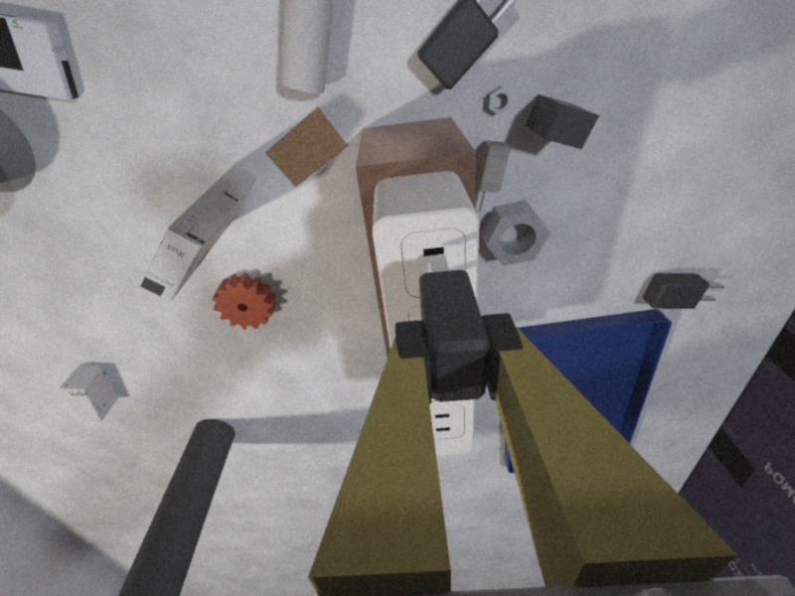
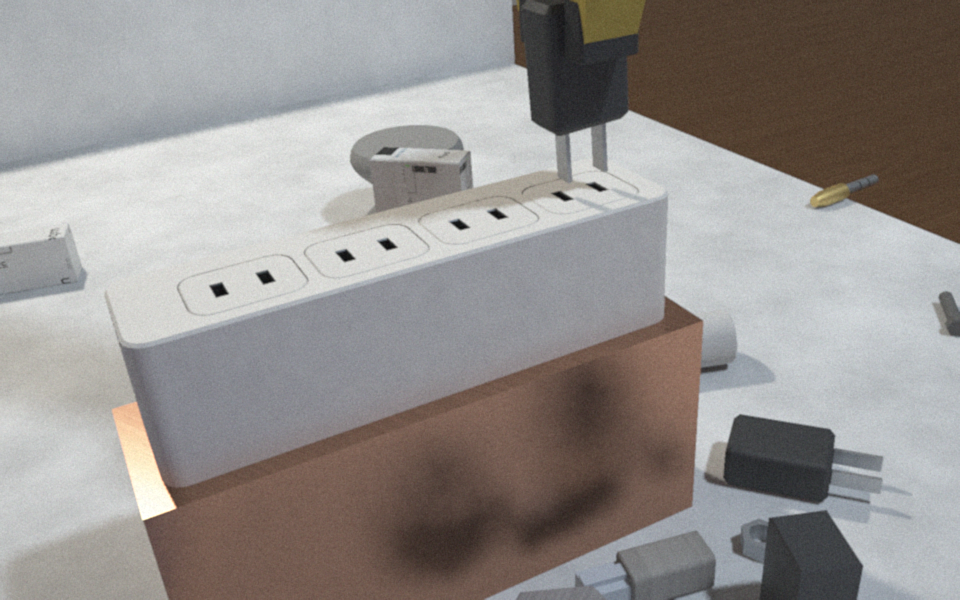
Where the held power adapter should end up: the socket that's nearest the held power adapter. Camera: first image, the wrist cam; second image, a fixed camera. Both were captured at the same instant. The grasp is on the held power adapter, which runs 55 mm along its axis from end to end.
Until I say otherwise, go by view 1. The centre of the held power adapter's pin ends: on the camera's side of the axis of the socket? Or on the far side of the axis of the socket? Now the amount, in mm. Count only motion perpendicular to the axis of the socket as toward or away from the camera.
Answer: camera's side, 1 mm

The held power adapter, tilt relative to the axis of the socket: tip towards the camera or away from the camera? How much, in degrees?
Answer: towards, 3°

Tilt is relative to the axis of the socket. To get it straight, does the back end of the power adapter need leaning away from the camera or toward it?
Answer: Toward the camera

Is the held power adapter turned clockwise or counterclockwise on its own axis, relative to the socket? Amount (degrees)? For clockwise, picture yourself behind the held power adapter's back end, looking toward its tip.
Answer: clockwise, 1°

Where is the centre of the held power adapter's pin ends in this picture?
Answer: (437, 270)

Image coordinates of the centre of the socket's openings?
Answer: (434, 265)

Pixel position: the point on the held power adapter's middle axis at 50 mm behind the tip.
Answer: (457, 365)

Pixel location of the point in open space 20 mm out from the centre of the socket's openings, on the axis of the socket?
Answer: (440, 292)

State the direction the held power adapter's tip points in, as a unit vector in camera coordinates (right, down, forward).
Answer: [-0.02, -0.63, 0.78]

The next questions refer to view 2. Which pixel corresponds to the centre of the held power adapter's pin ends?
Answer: (582, 175)

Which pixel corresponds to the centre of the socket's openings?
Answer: (579, 191)

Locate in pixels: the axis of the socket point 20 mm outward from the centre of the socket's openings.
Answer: (578, 129)

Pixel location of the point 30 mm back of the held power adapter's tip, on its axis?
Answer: (577, 80)

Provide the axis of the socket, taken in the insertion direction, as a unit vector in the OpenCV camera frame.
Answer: [0.07, 0.87, 0.49]

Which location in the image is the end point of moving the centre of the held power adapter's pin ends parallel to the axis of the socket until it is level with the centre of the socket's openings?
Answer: (583, 191)

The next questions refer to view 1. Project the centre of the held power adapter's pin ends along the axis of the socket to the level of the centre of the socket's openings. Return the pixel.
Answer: (435, 263)

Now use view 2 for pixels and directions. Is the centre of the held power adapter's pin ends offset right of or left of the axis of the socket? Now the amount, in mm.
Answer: right, 1 mm

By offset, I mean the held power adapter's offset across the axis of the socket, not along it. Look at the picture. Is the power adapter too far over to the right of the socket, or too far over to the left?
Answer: right
